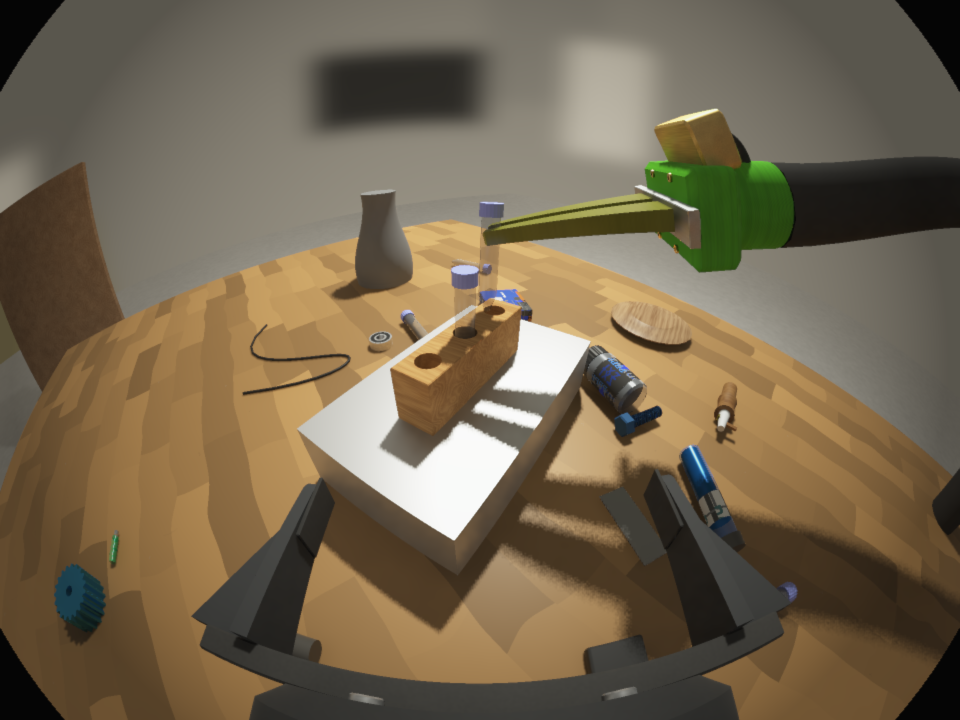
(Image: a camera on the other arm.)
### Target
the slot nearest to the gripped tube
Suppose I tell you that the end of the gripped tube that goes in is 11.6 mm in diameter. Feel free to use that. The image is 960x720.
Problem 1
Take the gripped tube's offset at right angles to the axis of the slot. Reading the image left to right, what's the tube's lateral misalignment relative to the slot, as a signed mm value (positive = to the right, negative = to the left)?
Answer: -4.8 mm
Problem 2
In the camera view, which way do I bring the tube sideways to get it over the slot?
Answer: To the right
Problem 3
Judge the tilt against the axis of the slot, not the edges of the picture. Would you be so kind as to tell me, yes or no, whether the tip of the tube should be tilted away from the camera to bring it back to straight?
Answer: Yes
